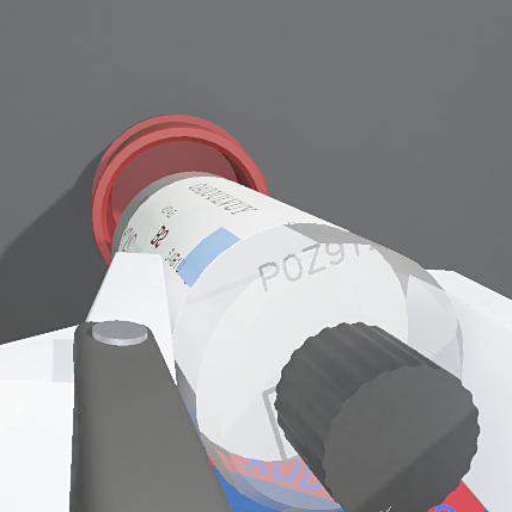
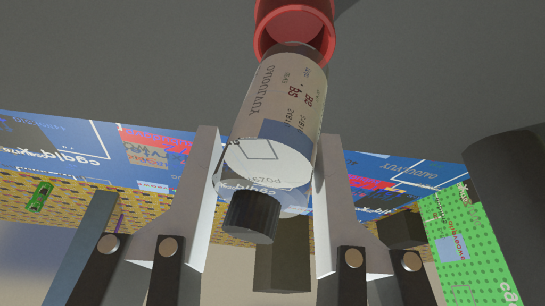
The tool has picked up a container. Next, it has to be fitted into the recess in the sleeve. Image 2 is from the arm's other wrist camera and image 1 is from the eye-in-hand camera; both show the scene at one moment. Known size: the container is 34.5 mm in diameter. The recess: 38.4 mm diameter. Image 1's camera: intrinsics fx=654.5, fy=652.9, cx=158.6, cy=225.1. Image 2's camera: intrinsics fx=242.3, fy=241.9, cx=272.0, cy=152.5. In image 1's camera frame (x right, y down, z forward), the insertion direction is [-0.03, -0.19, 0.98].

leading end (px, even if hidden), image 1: [188, 248]
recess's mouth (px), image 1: [181, 217]
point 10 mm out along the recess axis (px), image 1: [184, 224]
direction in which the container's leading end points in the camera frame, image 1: [-0.21, -0.20, 0.96]
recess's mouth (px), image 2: [294, 47]
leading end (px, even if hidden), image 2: [294, 71]
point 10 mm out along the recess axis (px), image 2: [294, 58]
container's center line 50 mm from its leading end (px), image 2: [271, 152]
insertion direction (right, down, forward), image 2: [0.05, -0.84, 0.54]
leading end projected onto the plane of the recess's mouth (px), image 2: [294, 42]
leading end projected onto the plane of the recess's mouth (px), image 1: [181, 227]
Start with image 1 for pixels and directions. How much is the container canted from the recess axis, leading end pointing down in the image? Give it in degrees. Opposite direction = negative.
-0.9
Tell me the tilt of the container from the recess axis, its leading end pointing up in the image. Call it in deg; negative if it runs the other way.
0.9
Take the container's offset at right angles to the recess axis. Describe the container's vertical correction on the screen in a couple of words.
Move it up
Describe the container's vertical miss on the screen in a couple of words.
Too far down
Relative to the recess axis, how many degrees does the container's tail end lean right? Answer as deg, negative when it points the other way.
10.7
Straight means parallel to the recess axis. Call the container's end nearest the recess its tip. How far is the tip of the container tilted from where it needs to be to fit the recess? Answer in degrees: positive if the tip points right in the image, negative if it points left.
-10.7°
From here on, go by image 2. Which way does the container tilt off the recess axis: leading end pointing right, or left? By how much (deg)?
right, 10.7°
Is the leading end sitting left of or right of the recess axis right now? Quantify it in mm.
0 mm
